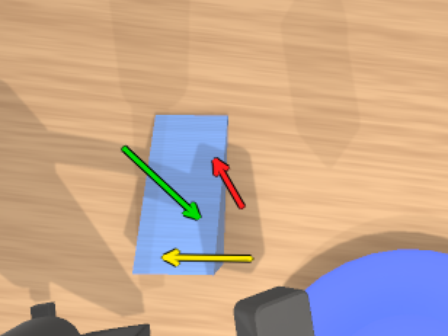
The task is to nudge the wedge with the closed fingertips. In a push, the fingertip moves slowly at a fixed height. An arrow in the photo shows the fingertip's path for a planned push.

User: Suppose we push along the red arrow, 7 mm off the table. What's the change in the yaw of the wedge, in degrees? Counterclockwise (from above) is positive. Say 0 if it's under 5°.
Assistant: 15
